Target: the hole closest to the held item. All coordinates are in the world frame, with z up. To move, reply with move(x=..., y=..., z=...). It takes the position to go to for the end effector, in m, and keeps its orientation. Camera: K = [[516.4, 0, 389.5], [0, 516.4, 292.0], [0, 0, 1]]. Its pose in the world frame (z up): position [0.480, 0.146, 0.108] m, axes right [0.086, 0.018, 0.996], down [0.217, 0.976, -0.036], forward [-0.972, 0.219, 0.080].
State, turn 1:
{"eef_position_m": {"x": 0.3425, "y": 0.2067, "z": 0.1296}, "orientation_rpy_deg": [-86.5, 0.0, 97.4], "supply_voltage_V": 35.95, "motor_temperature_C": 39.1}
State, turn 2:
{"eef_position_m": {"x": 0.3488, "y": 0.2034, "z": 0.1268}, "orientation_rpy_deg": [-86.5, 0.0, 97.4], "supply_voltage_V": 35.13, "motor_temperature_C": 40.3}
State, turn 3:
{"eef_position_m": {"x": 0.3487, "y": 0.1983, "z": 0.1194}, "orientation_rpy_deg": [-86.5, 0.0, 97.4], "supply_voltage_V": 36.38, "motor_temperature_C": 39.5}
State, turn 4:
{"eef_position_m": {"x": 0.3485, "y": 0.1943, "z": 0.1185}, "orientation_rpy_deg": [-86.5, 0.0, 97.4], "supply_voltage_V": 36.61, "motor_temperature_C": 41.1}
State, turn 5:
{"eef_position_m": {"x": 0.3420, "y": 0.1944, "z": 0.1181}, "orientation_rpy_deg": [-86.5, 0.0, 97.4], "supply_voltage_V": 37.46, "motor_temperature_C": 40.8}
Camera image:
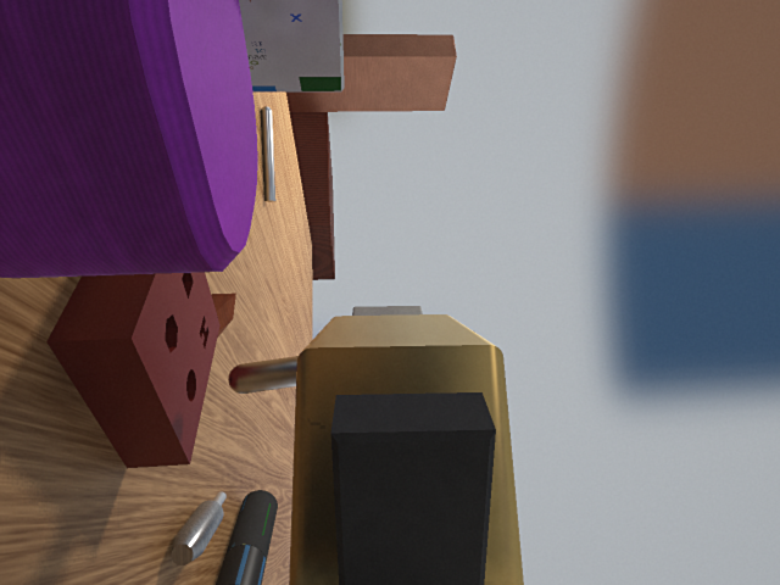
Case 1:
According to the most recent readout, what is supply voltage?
37.46 V

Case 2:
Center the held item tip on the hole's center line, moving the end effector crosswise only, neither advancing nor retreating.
move(x=0.3432, y=0.1947, z=0.1181)

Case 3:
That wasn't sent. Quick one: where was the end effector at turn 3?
{"x": 0.3487, "y": 0.1983, "z": 0.1194}
